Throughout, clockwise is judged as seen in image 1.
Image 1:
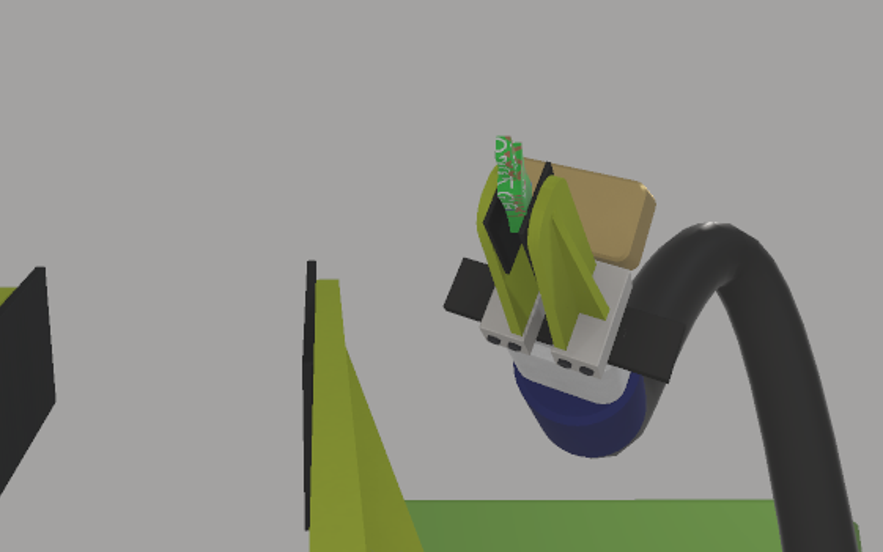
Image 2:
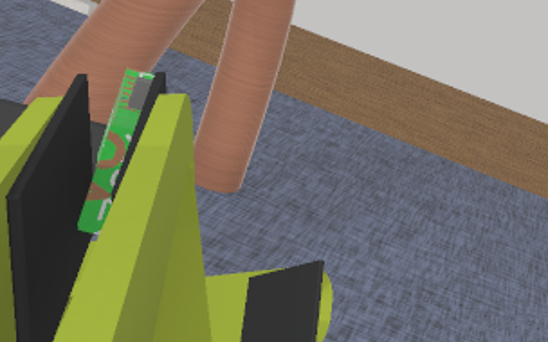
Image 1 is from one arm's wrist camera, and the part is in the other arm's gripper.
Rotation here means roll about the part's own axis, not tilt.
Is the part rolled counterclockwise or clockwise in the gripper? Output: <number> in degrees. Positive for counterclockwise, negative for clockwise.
19
